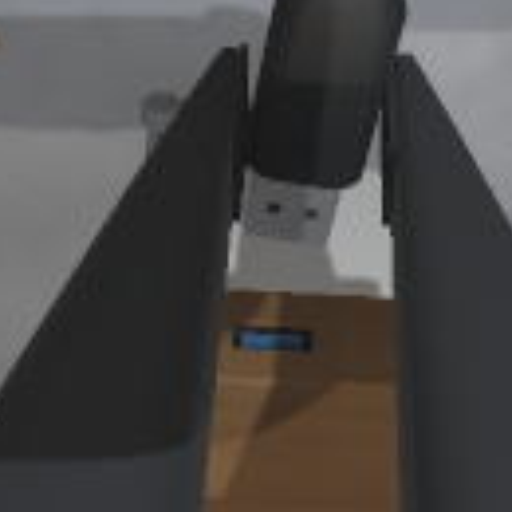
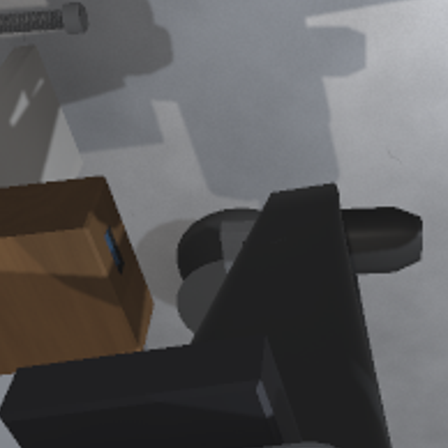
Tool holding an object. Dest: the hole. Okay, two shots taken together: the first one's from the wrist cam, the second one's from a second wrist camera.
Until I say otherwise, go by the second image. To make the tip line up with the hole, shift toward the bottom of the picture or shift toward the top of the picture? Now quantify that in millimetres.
2 mm up

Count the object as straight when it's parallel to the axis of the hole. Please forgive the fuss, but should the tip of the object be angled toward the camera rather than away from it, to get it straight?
No

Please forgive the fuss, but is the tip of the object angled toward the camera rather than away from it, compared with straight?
Yes

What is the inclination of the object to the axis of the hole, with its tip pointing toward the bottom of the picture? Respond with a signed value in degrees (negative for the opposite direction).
-4

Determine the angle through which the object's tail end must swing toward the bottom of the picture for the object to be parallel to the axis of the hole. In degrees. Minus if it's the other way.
-4

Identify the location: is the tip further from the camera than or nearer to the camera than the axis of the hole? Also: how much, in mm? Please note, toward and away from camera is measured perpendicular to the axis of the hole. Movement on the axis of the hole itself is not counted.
3 mm nearer
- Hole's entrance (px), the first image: [272, 338]
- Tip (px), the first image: [285, 231]
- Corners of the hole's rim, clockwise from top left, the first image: [233, 325], [312, 328], [312, 352], [232, 348]
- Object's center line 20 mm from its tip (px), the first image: [313, 120]
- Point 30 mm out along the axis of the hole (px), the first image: [286, 194]
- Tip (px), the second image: [223, 248]
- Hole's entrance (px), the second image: [114, 250]
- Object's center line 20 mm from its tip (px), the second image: [310, 244]
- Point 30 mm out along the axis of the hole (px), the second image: [240, 236]
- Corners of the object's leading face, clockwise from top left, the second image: [221, 221], [226, 262], [225, 274], [219, 233]
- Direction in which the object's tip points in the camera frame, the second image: [-1.00, 0.05, -0.04]
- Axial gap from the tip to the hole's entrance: 26 mm
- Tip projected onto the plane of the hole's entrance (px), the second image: [112, 261]
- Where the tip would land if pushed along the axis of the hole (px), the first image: [273, 355]
